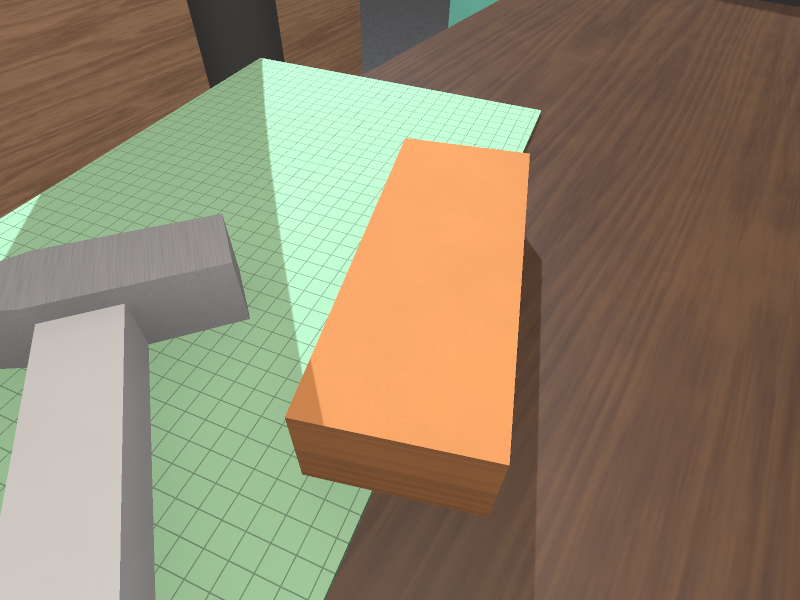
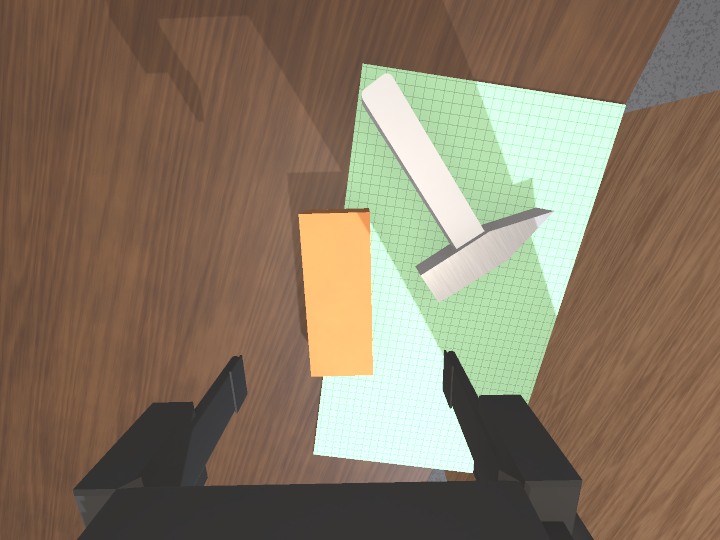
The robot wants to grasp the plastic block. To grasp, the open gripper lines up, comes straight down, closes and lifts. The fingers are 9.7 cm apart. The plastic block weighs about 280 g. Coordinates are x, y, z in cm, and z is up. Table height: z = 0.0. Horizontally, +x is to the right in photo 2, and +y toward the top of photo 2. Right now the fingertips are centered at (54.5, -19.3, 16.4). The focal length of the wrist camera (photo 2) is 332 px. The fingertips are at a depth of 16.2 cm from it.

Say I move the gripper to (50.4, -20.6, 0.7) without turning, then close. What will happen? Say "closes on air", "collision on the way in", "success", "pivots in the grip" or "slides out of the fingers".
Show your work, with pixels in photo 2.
Open fingertips: (259, 292) and (361, 289)
Their height above the table: 0.7 cm
Way in: a finger hits the plastic block at (360, 288).
Answer: collision on the way in

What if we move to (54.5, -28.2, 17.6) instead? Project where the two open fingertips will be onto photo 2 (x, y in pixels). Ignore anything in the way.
(253, 534) and (437, 531)

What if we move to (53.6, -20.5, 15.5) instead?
(236, 384) and (421, 380)

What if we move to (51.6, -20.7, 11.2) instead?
(230, 347) and (378, 344)

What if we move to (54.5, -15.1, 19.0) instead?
(211, 317) and (466, 310)

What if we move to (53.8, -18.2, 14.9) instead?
(240, 338) and (425, 334)

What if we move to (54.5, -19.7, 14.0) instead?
(260, 356) and (432, 352)

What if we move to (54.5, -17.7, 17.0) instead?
(237, 351) and (448, 346)

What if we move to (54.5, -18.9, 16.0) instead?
(247, 361) and (441, 356)
